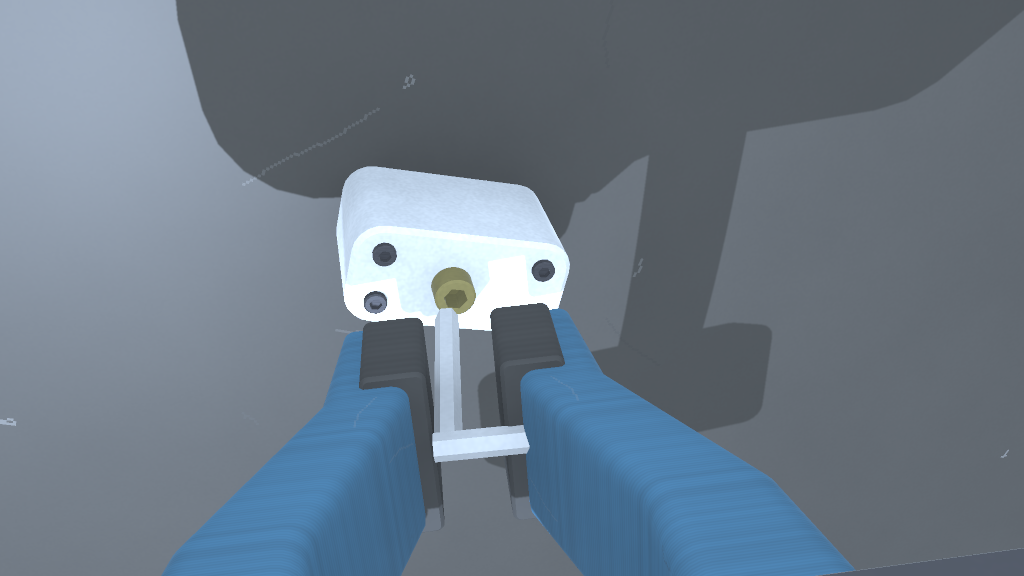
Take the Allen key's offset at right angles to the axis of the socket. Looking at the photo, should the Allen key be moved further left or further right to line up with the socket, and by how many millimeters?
Further right, 2 mm

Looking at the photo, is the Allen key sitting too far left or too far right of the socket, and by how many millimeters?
Too far left, 2 mm

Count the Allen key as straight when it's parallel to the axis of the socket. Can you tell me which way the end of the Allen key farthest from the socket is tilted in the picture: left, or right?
Left

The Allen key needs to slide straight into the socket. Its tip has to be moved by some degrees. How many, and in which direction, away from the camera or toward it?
7 degrees, toward the camera.

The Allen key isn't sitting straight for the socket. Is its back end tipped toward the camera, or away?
Toward

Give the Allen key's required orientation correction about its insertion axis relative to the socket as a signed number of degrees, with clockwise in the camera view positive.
17°

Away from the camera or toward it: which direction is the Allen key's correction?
Away from the camera.
